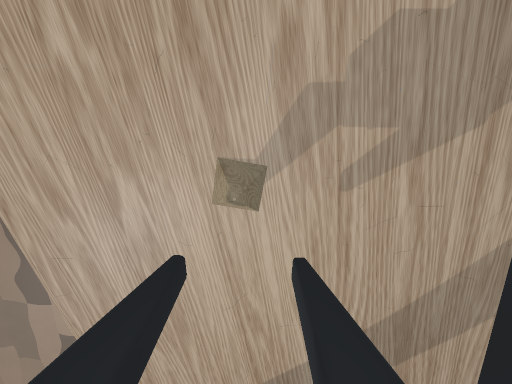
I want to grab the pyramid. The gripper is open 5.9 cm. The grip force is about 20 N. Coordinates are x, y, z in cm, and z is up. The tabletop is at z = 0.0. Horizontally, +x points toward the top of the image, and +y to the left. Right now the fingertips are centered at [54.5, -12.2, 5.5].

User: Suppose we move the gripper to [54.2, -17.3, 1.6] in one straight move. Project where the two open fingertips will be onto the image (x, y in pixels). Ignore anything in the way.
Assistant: [272, 235] and [353, 237]

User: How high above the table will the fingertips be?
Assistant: 1.6 cm

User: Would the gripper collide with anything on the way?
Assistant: No

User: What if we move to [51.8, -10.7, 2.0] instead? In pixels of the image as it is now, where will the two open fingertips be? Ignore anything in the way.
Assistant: [184, 266] and [262, 267]

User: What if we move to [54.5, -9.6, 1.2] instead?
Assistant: [169, 228] and [248, 229]

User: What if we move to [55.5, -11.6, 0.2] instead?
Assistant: [198, 212] and [274, 213]

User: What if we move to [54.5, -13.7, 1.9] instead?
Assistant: [222, 234] and [305, 235]

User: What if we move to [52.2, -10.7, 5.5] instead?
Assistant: [165, 299] and [264, 301]
